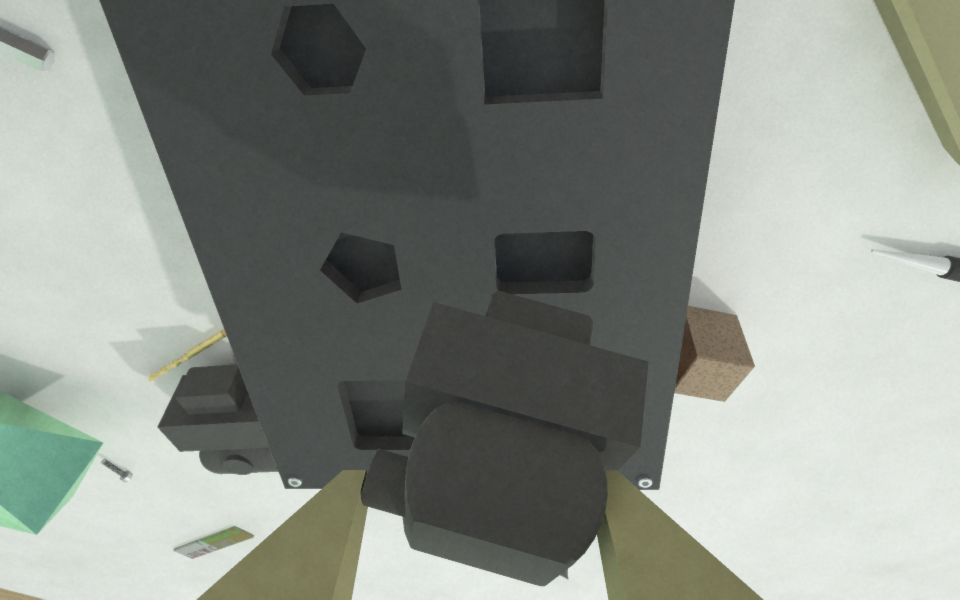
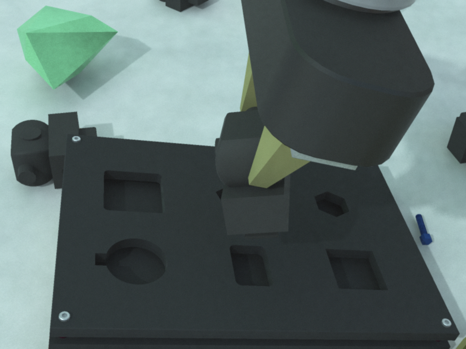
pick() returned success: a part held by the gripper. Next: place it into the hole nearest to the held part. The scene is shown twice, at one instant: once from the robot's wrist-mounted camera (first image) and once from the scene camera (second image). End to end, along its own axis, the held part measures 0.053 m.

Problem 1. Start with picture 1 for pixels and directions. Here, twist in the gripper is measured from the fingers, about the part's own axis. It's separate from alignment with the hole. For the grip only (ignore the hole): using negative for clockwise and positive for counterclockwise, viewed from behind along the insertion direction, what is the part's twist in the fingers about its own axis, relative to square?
-7°

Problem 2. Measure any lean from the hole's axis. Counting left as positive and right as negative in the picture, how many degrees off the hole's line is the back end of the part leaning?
13°

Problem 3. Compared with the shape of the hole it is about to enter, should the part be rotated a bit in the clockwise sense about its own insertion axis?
No

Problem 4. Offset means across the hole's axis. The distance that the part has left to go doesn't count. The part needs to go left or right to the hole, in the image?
Right

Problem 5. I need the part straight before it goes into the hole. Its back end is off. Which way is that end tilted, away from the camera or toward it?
Away from the camera.

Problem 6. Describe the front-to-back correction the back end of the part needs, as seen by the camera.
Leaning toward the camera

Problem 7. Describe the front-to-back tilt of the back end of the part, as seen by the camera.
Leaning away from the camera
